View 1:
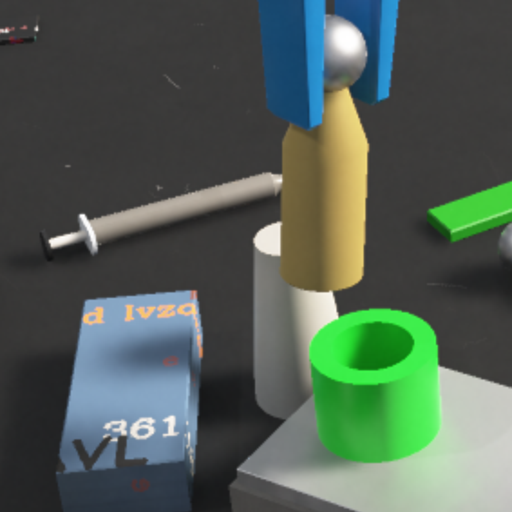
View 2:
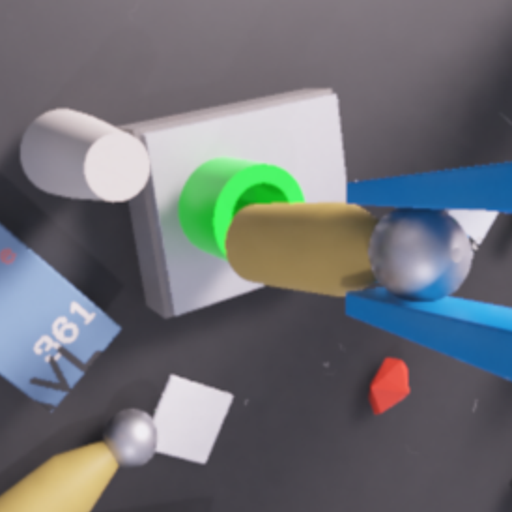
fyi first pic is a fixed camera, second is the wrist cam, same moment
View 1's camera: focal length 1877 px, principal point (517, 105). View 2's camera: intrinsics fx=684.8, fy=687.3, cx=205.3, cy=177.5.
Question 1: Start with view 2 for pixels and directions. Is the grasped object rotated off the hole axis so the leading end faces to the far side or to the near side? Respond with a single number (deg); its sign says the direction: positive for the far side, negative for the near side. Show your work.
If it were straight, the grasped object would be seen about 34° from end-on
It's seen about 31° from end-on
Its rear end leans 34 - 31 = 3° to the near side, so its leading end points to the far side
=> 3

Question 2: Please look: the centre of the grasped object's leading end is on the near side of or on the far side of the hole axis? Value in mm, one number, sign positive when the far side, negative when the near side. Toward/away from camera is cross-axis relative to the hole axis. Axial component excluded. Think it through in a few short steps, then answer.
View 2: leading end at (257, 243), hole at (261, 217)
View 1: leading end at (321, 274), hole at (372, 345)
Let g be the gap along the axis, d the offset away from view 2's camera, and s the offset downward in view 2
s ≈ 8.1 mm
In view 2 it looks 1.0 mm out along the axis: 0.55 g + 0.83 d - 0.03 s = 1.0
In view 1 it looks 21.0 mm out along the axis: 0.82 g - 0.53 d - 0.24 s = 21.0
Solving: g = 20.3 mm, d = -11.9 mm
=> -11.9

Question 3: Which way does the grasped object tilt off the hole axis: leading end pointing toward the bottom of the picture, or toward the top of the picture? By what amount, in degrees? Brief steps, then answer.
Leading end at (257, 243)
50 mm back along its center line: (371, 250)
If it were straight, that would be at (372, 285)
The difference has a component of 33.4 px toward the top of the picture
At about 4.38 px/mm, that's 33.4 / 4.38 = 7.6 mm
Its rear end leans asin(7.6 / 50) = 9° that way, so its leading end points toward the bottom of the picture
=> Down, 9 degrees
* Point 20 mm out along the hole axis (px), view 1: (367, 285)
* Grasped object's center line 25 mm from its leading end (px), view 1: (323, 191)
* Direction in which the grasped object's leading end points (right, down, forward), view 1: [-0.06, 0.93, 0.36]
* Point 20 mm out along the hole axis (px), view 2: (296, 227)
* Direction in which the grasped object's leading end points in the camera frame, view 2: [-0.45, 0.06, 0.89]
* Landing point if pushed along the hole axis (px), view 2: (224, 231)
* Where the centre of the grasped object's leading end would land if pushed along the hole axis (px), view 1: (327, 334)

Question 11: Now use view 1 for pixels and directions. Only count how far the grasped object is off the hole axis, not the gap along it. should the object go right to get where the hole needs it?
yes

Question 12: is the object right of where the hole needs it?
no
